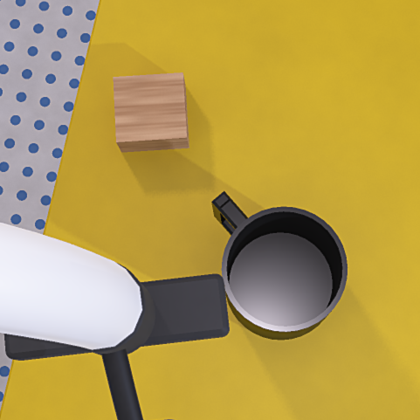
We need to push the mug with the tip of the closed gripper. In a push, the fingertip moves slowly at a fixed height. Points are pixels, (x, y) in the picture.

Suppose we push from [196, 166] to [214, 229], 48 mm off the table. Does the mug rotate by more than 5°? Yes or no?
Yes
